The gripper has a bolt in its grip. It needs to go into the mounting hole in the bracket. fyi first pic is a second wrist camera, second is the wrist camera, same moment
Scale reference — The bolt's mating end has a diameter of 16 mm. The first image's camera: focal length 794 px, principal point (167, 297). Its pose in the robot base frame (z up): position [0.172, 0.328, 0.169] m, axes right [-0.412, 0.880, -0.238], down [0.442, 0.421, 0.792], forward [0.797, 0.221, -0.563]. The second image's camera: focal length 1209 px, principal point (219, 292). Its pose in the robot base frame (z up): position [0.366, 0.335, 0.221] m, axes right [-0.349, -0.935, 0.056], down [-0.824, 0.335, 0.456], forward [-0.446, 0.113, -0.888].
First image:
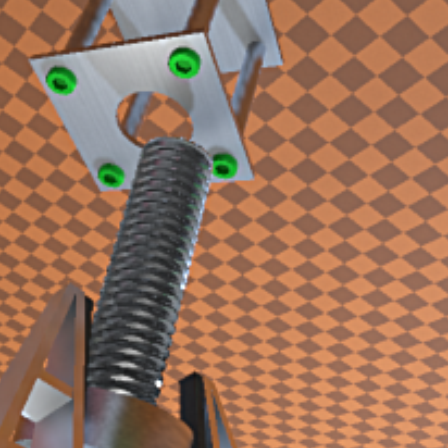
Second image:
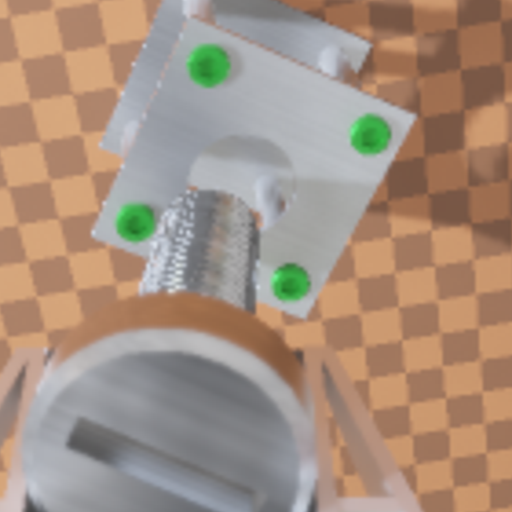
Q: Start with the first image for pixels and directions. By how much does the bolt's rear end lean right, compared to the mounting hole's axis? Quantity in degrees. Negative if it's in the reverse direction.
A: 3
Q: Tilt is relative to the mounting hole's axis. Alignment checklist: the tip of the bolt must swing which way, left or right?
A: right
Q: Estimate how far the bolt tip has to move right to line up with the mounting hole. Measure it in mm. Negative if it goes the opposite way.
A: -7.2
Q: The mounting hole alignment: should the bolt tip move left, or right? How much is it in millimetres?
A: Left, 7.2 mm
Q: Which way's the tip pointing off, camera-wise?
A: Toward the camera.
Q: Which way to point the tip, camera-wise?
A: Away from the camera.
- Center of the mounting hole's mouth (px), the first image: (154, 123)
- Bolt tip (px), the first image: (177, 158)
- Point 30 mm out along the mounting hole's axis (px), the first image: (116, 226)
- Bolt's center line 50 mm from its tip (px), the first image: (120, 375)
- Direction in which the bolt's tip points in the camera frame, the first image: [0.21, -0.87, 0.45]
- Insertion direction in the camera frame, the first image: [0.24, -0.79, 0.56]
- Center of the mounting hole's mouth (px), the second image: (242, 185)
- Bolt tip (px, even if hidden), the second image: (209, 234)
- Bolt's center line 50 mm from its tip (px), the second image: (182, 382)
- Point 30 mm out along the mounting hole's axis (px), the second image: (258, 268)
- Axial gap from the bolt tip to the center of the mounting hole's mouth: 8.4 mm
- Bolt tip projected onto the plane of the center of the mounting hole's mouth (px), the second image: (206, 213)
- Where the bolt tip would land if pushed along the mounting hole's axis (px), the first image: (186, 132)
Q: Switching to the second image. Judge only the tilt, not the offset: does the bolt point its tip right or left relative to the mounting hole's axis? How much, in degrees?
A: Right, 6°
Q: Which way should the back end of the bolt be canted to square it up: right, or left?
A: It should be canted right.
